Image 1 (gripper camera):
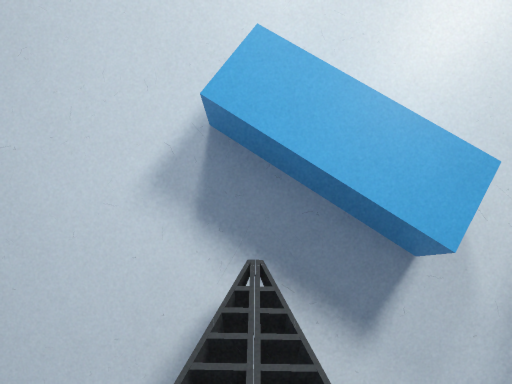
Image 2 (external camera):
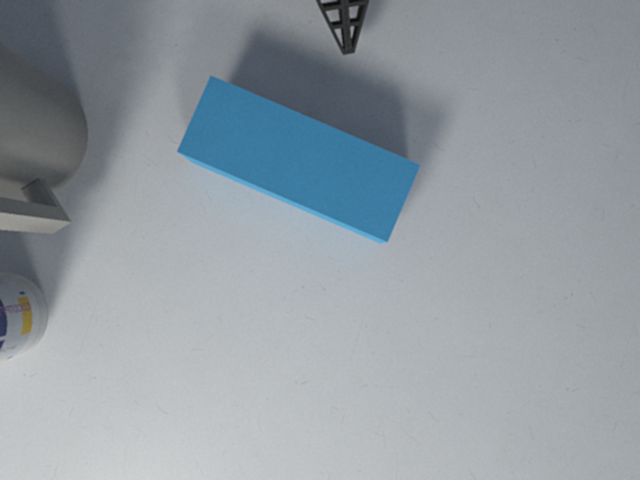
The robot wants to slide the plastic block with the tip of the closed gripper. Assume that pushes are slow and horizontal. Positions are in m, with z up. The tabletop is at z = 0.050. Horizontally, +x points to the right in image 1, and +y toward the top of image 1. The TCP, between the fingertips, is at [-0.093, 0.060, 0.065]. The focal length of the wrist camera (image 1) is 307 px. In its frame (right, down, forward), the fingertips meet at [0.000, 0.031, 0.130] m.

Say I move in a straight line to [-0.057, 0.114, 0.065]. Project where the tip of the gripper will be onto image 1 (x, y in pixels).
[333, 147]

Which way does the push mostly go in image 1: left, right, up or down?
up

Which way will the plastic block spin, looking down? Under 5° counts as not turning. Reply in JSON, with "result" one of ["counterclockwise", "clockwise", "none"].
{"result": "none"}

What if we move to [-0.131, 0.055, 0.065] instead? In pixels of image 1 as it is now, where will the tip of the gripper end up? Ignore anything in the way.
[166, 276]

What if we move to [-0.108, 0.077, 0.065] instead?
[222, 225]

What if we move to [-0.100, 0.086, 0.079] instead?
[238, 196]

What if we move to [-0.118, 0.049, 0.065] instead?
[196, 292]

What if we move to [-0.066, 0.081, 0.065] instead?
[316, 215]

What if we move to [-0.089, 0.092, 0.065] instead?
[265, 191]
